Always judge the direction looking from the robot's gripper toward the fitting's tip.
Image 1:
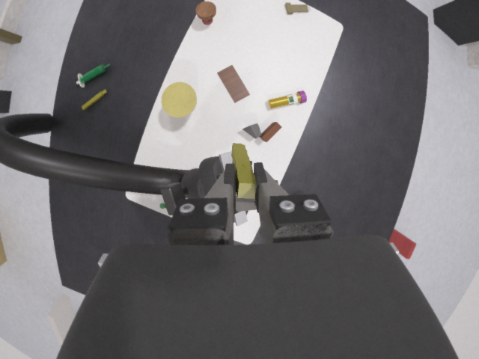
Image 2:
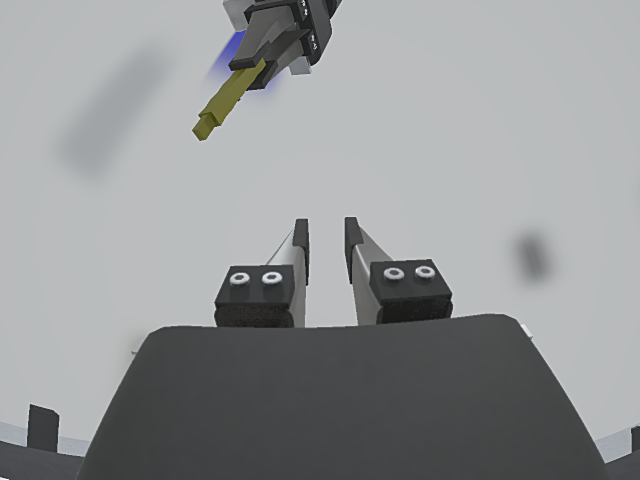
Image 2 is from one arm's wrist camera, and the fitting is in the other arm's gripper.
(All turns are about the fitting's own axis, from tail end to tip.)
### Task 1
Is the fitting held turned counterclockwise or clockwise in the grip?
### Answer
clockwise
